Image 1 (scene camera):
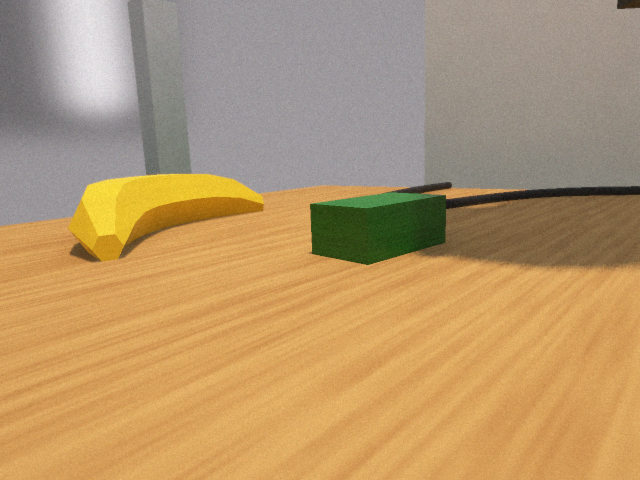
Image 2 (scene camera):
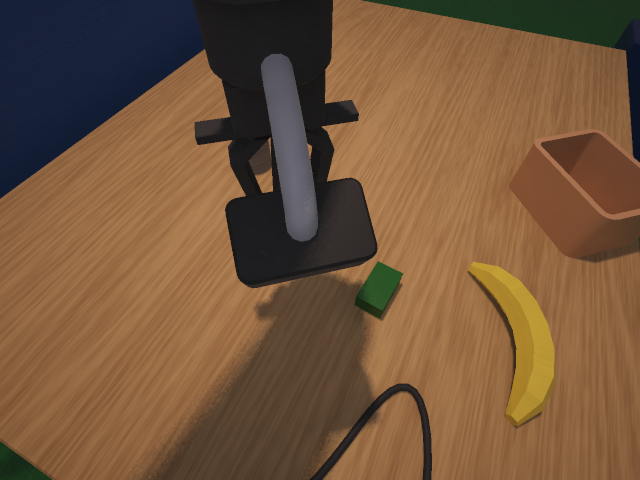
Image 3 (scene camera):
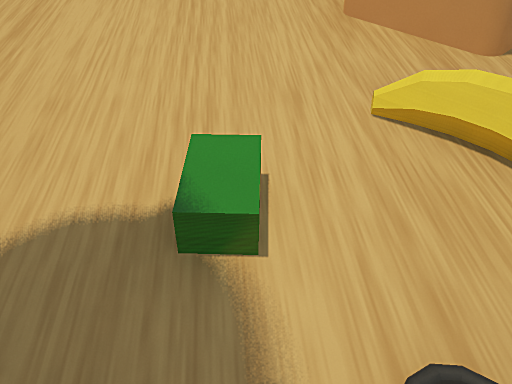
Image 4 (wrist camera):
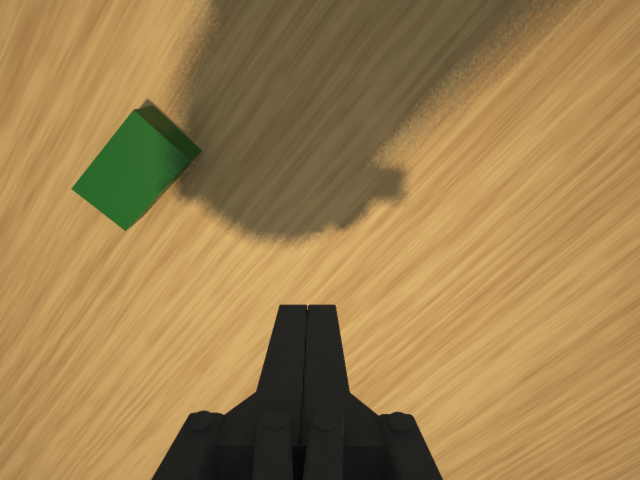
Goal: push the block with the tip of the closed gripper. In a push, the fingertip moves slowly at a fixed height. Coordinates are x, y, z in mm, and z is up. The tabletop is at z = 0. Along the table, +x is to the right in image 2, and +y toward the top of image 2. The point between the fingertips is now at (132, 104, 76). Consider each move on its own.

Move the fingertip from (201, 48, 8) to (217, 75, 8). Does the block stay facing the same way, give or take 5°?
No

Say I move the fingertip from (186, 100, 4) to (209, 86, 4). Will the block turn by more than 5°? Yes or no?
Yes

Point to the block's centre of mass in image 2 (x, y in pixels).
(378, 289)
